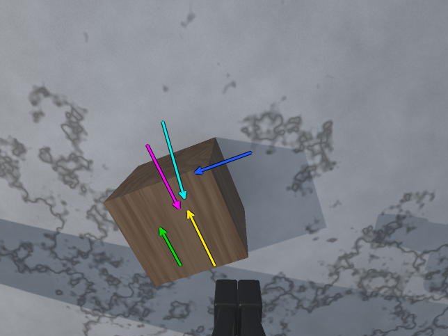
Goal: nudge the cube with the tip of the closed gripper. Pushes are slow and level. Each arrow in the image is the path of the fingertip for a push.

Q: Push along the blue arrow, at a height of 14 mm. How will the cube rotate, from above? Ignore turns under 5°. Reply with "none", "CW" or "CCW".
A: CCW

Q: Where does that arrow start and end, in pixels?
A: From (250, 152) to (195, 172)
